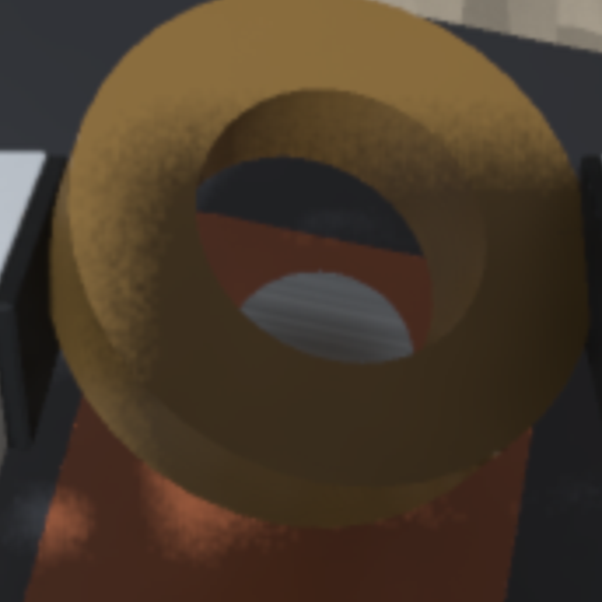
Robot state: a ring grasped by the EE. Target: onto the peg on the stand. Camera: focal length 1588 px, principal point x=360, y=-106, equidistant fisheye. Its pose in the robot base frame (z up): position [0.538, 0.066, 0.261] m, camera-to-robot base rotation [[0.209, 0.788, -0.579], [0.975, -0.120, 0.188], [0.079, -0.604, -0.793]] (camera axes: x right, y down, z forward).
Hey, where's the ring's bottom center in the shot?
x=300, y=280
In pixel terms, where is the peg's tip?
x=318, y=358
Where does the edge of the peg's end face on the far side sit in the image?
x=330, y=273
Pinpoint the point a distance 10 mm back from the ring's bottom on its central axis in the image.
x=328, y=242
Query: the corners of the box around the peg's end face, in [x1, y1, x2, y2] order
[223, 272, 413, 447]
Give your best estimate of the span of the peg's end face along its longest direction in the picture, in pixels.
191
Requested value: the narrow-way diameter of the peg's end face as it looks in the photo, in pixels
175
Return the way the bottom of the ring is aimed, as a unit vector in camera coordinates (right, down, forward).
[-0.31, 0.59, 0.75]
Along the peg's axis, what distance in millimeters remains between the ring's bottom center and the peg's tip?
39.8 mm
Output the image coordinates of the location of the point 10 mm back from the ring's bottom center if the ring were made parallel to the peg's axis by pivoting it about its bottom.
x=305, y=242
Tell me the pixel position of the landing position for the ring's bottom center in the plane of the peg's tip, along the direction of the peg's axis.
x=286, y=400
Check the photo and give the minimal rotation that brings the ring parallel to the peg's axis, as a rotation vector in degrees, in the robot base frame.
[14, -2, 0]
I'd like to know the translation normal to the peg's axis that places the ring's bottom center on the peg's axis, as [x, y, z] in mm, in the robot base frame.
[-5.1, 5.2, 0.0]
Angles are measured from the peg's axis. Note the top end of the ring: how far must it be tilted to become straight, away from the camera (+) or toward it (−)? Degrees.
-2°
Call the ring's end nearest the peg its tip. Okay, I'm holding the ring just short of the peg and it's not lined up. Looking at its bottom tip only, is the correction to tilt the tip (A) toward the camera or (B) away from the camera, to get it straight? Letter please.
B
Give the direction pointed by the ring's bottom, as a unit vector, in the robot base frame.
[-0.04, -0.23, -0.97]
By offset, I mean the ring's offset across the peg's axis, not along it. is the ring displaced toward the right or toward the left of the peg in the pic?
toward the left
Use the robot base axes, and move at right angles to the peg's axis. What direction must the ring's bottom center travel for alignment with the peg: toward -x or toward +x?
-x
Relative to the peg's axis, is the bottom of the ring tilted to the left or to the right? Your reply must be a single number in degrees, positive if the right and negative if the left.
-13
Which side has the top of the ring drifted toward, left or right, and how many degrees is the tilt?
Right, 13°
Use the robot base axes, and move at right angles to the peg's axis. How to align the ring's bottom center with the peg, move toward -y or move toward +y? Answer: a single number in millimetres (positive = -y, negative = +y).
-5.2
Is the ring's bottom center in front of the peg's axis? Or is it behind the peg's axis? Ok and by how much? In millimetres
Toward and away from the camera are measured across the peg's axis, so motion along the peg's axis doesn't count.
6.5 mm in front
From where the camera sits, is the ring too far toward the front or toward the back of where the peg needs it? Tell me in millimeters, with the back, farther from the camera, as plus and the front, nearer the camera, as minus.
-6.5 mm
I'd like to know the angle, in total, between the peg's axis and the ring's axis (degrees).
14
